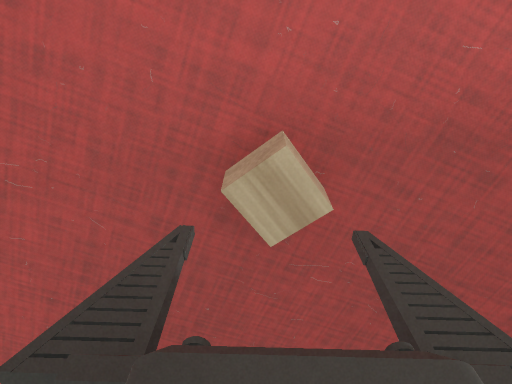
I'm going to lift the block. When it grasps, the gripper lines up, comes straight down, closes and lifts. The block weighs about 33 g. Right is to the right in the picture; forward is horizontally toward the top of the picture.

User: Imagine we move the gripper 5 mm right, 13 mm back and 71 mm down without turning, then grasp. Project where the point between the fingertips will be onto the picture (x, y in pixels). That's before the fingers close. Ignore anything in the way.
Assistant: (275, 183)

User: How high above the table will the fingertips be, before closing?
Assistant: 7 mm

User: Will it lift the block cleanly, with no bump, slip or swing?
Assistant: Yes

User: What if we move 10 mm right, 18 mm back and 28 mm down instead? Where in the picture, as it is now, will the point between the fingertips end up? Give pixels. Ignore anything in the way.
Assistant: (290, 230)

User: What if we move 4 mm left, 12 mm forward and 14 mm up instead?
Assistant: (264, 226)

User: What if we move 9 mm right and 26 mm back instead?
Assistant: (293, 284)

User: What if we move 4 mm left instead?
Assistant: (264, 232)

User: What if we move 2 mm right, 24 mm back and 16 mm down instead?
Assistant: (274, 255)

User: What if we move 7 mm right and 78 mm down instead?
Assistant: (279, 159)

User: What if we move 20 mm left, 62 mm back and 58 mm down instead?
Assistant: (235, 261)
